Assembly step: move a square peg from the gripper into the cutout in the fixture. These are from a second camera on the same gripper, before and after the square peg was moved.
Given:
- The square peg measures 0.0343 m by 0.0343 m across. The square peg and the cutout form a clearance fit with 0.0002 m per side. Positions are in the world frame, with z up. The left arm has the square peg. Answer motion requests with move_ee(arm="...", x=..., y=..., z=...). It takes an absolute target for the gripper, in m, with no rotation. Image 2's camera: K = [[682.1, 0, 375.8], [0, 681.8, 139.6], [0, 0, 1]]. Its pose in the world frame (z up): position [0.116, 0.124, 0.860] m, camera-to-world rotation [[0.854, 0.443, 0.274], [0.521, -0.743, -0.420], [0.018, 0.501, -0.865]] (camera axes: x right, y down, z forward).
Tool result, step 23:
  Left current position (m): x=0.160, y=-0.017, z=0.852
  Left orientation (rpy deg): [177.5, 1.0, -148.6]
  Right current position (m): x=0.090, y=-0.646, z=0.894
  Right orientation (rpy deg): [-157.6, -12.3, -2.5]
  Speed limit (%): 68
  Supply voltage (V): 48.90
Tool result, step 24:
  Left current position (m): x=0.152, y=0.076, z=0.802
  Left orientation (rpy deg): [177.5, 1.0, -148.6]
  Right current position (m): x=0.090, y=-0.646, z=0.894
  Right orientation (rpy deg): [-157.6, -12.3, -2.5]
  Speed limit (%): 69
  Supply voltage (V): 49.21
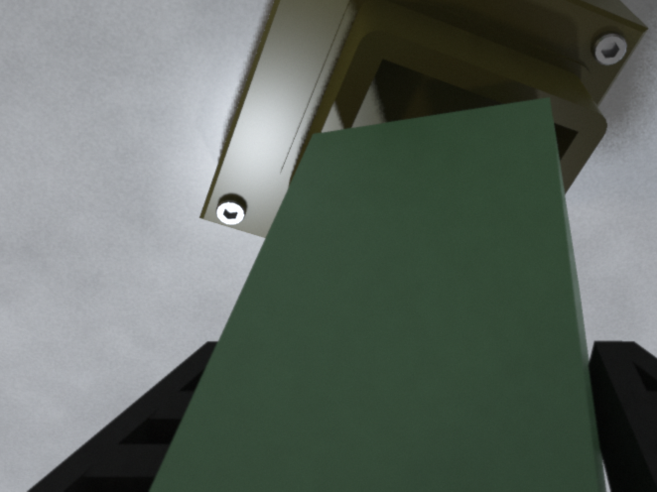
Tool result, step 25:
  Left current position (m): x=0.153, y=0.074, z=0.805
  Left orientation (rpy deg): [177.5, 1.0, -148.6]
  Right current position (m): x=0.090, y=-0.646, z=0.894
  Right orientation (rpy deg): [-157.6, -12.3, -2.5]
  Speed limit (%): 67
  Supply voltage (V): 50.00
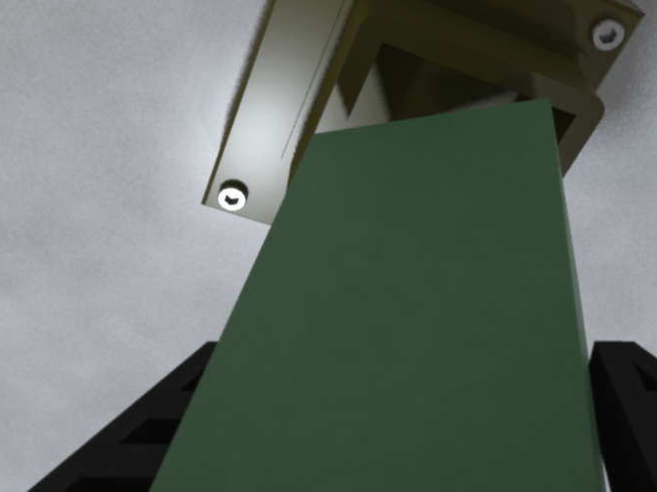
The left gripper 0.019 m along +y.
move_ee(arm="left", x=0.153, y=0.093, z=0.805)
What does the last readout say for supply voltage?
50.00 V
